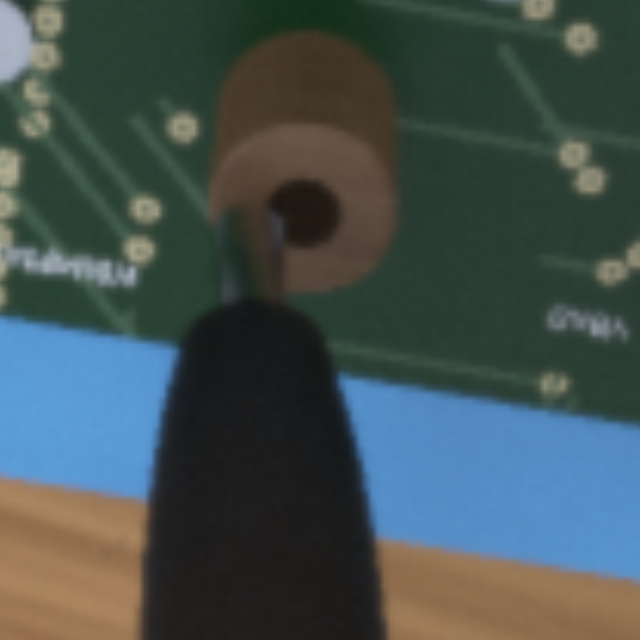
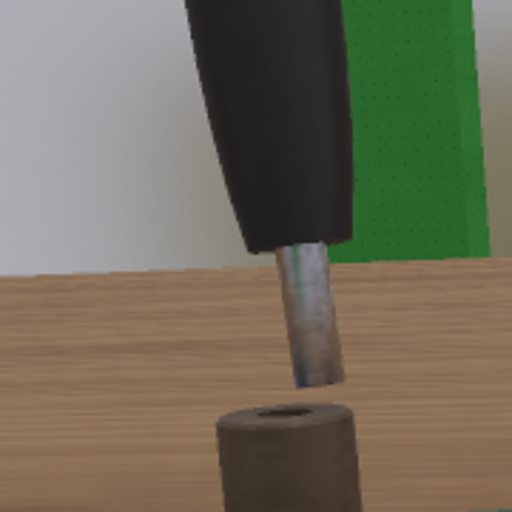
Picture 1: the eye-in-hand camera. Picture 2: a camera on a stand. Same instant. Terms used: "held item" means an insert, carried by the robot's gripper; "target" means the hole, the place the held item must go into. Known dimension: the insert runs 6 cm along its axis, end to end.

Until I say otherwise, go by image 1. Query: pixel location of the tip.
[248, 229]
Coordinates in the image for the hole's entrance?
[302, 213]
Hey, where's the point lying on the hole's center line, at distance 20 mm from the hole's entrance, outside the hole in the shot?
[295, 392]
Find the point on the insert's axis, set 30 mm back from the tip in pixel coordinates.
[261, 583]
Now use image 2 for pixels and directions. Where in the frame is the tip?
[320, 385]
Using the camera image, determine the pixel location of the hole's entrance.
[284, 413]
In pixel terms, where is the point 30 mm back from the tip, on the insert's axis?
[267, 31]
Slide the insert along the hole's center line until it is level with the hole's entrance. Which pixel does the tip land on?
[323, 410]
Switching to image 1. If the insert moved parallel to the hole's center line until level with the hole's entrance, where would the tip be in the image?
[249, 212]
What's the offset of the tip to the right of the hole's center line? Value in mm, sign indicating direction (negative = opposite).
-3
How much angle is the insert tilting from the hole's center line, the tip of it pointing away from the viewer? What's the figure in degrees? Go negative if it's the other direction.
-8
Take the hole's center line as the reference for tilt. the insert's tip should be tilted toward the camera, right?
no
